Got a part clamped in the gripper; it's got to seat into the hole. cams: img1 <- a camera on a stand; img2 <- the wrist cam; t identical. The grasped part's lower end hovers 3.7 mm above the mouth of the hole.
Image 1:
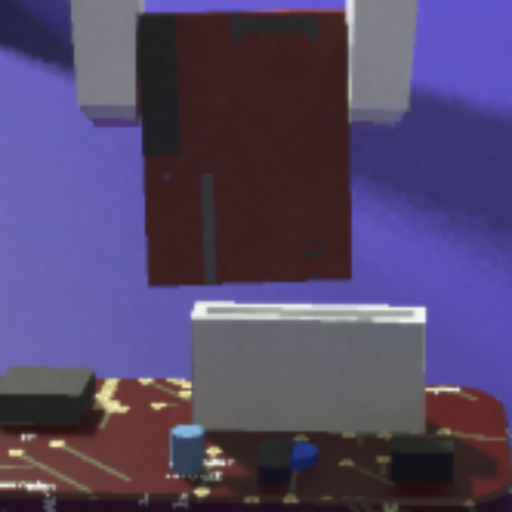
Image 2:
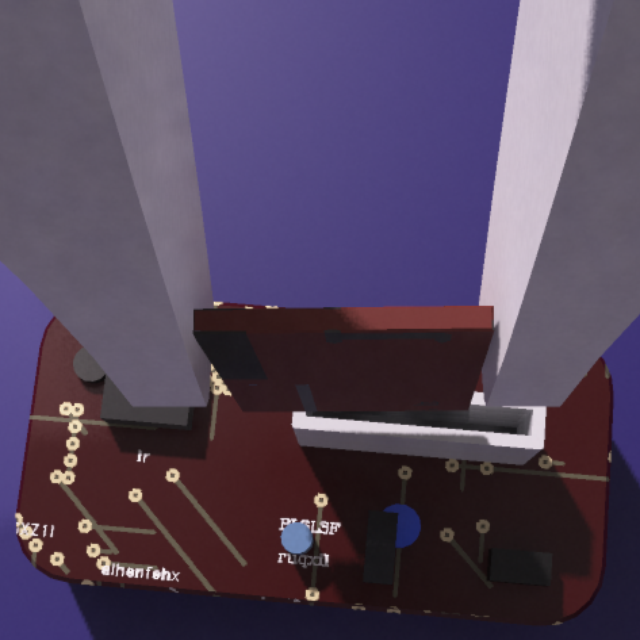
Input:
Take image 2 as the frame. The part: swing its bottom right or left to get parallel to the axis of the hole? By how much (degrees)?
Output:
Left, 1.8°
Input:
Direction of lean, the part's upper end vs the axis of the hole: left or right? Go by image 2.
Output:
Left
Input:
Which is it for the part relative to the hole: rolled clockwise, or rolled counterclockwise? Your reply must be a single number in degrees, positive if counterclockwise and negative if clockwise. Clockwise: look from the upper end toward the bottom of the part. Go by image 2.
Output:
5.1
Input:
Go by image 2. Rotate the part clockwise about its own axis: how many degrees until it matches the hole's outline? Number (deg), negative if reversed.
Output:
5.1
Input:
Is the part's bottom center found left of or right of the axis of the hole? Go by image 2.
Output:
Left
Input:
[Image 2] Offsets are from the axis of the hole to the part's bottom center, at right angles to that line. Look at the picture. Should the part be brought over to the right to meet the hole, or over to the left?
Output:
right
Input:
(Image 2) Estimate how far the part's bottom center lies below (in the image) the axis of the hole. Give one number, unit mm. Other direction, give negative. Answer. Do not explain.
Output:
-0.6
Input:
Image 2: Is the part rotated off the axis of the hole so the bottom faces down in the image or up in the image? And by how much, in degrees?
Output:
Down, 1.7°
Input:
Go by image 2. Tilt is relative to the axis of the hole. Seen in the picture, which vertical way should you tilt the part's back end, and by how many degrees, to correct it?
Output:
Down, 1.7°
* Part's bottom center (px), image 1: (250, 281)
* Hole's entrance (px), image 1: (309, 312)
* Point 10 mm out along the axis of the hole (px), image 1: (310, 230)
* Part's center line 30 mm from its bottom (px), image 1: (243, 29)
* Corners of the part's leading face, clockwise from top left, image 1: (148, 282), (351, 275), (352, 280), (147, 287)
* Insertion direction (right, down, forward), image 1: [-0.02, 0.98, 0.20]
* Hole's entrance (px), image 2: (419, 412)
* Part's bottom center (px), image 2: (355, 402)
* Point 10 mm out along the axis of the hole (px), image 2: (424, 396)
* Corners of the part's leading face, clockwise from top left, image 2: (243, 393), (467, 391), (468, 410), (243, 412)
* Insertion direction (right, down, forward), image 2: [0.01, 0.18, 0.98]
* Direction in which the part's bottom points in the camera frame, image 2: [0.04, 0.21, 0.98]
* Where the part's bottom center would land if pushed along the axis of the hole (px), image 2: (355, 407)
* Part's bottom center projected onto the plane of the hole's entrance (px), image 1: (250, 311)
